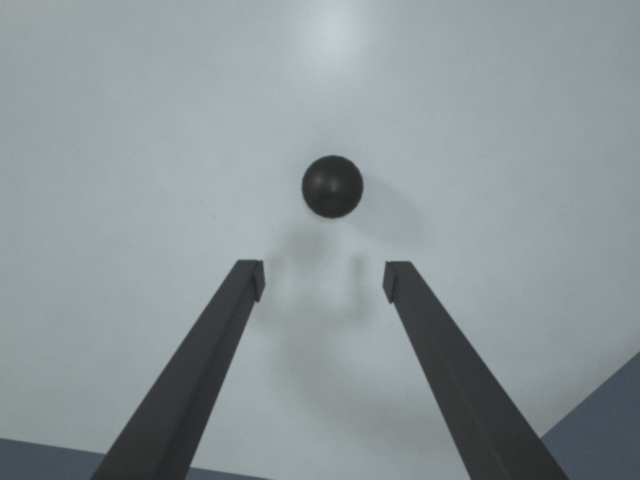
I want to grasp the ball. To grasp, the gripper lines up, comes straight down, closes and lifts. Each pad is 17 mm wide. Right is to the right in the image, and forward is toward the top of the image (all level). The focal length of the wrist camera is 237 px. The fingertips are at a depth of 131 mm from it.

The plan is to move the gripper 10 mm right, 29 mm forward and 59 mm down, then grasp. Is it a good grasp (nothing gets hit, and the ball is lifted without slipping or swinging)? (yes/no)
no

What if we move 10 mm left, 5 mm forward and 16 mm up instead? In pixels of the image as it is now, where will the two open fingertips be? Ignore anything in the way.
[234, 282] and [371, 283]

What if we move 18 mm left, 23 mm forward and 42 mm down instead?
[248, 210] and [345, 211]
